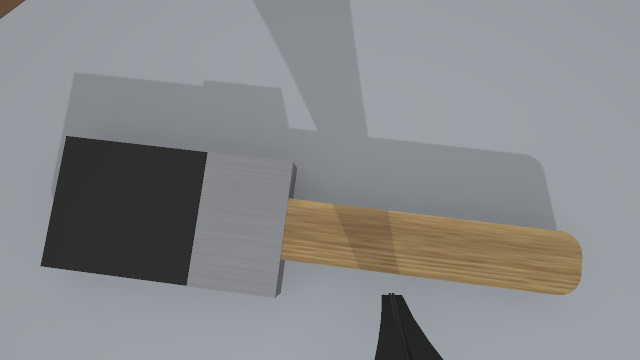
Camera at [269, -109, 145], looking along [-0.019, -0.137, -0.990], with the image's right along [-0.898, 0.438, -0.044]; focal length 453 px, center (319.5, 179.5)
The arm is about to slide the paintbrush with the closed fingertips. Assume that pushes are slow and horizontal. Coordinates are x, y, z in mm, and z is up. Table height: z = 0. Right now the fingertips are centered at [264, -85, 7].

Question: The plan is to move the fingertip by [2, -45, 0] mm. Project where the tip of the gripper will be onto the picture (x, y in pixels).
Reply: [317, 171]

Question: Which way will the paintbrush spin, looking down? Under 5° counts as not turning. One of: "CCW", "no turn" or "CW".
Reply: CCW

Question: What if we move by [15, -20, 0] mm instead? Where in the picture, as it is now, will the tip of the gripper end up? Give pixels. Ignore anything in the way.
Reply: [316, 264]
